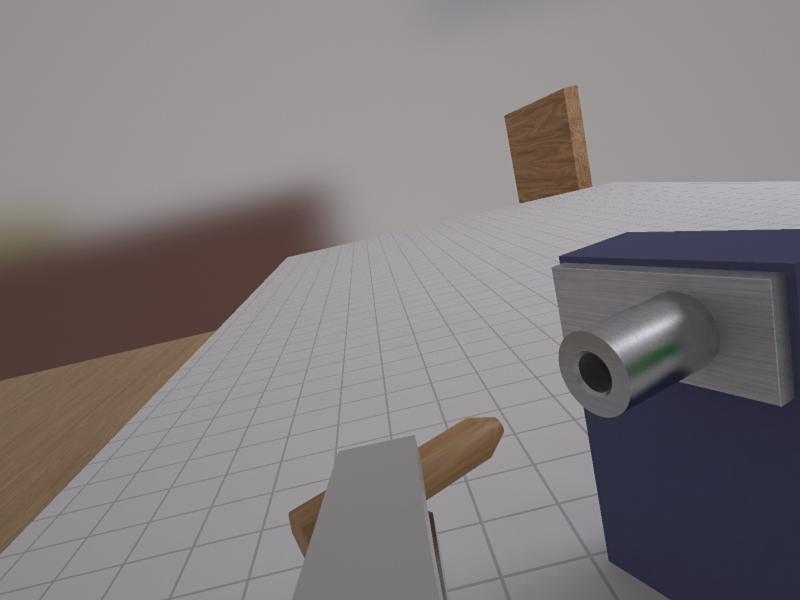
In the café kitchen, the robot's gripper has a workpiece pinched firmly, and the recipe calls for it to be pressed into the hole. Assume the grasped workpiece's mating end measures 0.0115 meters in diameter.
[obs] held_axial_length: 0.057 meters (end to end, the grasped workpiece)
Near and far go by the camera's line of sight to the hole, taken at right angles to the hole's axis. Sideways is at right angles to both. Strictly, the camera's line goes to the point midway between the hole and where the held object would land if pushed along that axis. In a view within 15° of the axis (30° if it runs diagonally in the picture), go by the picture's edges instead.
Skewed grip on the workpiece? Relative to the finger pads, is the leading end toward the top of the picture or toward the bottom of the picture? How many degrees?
up, 4 degrees
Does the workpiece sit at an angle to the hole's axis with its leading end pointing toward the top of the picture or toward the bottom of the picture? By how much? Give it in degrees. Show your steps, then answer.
Leading end at (497, 425)
50 mm back along its center line: (330, 531)
If it were straight, that would be at (322, 513)
The difference has a component of 19.8 px toward the bottom of the picture
At about 4.74 px/mm, that's 19.8 / 4.74 = 4.2 mm
Its tail end leans asin(4.2 / 50) = 5° that way, so its leading end points toward the top of the picture
So: up, 5 degrees
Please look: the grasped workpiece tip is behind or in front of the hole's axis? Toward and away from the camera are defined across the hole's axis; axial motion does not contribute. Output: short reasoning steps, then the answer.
Leading end at (497, 425), hole at (592, 374)
Gap along the axis ≈ 32.5 mm
Pushed straight in, it lands at (585, 381)
Its miss has a component of 9.0 px away from the viewer
Scale that way ≈ 2.3 px/mm
Offset = 9.0 / 2.3 = 3.9 mm
So: behind
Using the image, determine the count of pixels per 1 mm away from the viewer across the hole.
2.3
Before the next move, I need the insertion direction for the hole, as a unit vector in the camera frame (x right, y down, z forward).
[0.85, -0.29, 0.43]
